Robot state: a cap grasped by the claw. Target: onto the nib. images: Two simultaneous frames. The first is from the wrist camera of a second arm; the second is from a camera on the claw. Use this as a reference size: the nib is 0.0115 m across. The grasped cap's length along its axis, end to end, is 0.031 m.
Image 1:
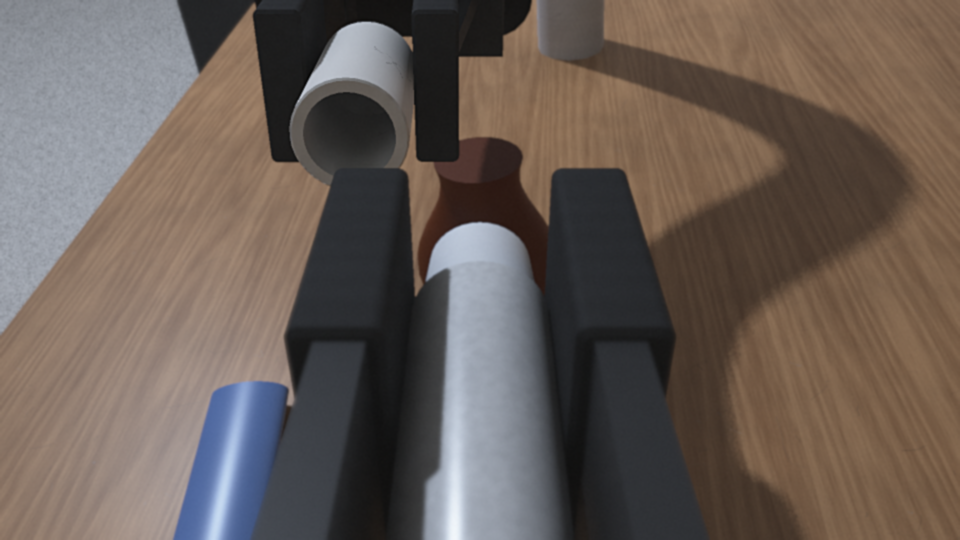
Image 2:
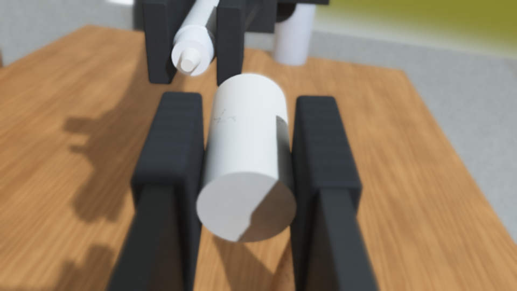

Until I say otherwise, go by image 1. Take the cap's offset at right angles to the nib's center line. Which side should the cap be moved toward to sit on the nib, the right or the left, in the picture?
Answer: right
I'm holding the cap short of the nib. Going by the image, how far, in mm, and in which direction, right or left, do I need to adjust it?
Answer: 17.1 mm, right
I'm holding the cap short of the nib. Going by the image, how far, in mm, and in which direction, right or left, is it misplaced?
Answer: 17.1 mm, left
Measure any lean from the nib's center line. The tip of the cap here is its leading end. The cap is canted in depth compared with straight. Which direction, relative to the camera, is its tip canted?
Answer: Toward the camera
